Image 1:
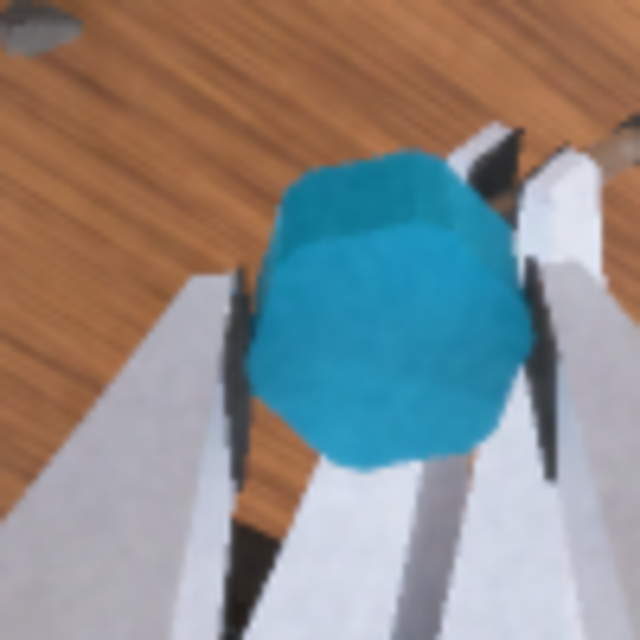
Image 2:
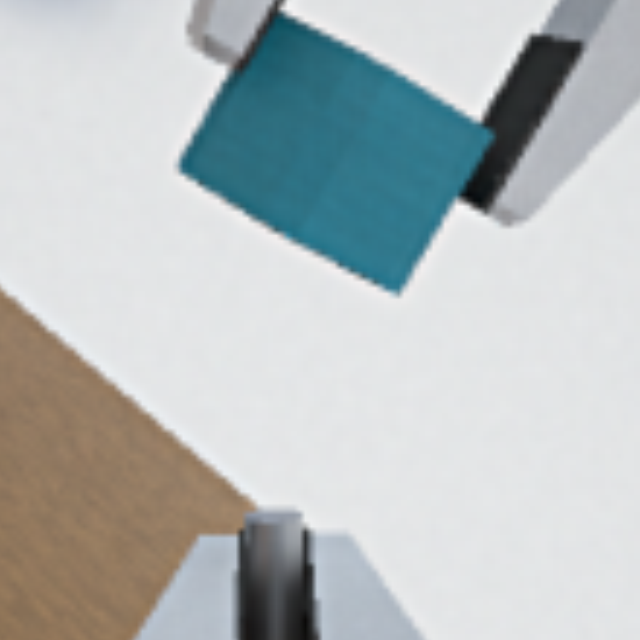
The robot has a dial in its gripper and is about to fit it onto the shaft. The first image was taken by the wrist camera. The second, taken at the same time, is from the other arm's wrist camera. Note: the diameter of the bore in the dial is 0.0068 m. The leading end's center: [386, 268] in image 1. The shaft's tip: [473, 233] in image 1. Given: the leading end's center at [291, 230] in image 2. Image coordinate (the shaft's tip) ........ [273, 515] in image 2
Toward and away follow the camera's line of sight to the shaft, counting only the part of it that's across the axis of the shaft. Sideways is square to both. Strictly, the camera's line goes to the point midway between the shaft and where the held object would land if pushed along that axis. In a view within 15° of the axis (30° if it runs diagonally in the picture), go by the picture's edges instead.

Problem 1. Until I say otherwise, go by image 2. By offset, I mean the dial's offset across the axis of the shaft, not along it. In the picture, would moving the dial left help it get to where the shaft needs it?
Yes
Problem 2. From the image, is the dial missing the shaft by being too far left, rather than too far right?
No
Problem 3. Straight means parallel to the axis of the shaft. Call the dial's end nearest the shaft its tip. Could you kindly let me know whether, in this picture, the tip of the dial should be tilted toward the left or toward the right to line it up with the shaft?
The tip should be tilted toward the right.
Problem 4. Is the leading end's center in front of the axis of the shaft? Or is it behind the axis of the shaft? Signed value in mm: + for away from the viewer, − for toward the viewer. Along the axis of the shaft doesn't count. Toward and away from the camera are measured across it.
5.2
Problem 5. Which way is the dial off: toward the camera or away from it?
Away from the camera, 5.2 mm.
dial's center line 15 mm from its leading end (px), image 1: [388, 327]
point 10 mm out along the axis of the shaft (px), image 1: [440, 251]
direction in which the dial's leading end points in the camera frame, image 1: [-0.02, -0.40, 0.92]
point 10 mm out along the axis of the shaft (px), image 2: [271, 429]
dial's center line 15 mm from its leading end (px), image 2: [357, 116]
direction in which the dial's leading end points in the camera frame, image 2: [-0.49, 0.84, 0.21]
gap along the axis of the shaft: 32.1 mm
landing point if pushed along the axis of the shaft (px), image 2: [298, 503]
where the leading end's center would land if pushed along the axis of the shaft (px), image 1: [500, 206]
